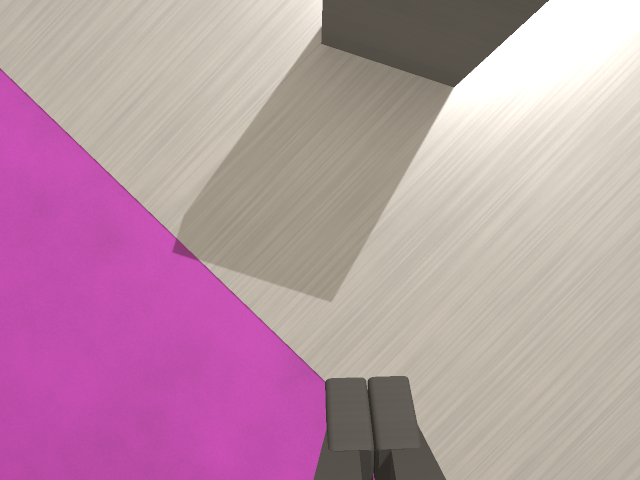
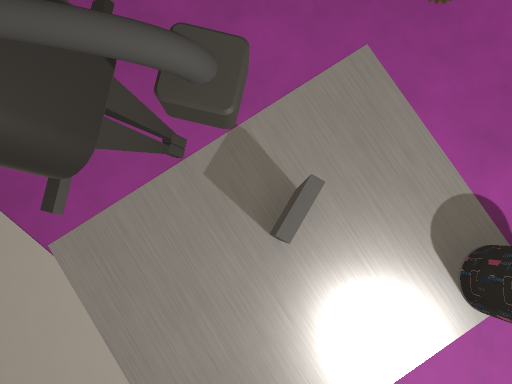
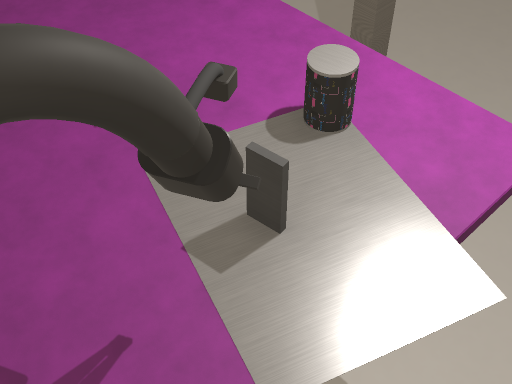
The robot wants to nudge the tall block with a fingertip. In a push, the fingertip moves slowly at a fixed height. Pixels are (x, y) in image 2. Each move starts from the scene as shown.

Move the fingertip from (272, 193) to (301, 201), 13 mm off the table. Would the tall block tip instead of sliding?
No.

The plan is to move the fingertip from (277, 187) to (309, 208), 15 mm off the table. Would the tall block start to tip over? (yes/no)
no
